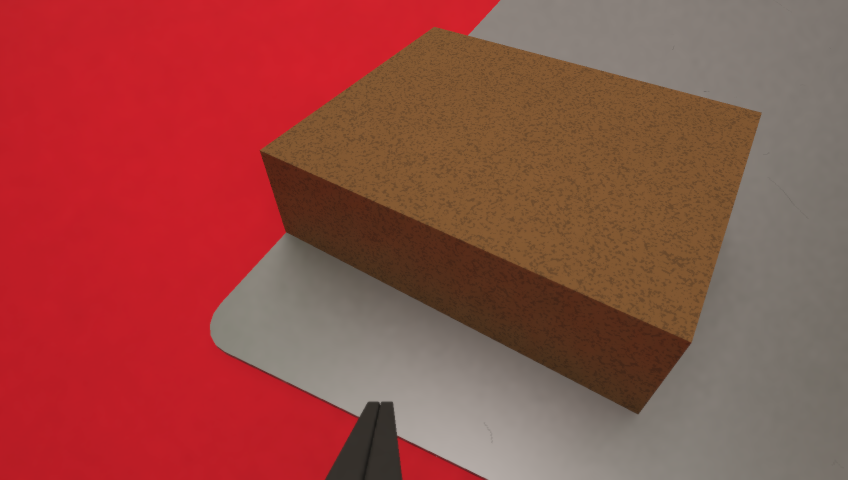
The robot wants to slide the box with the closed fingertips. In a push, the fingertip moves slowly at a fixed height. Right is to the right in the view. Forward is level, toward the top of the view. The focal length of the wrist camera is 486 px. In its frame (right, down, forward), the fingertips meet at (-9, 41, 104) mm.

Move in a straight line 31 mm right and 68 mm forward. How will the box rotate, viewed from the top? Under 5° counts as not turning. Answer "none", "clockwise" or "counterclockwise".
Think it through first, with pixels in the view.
The push goes from (381, 434) to (495, 212).
In the view, it goes mostly up.
The center of mass is at (512, 175).
The push's line passes through the center of mass.
Pushing up, through the center of mass, slides it with almost no turn.
Answer: none
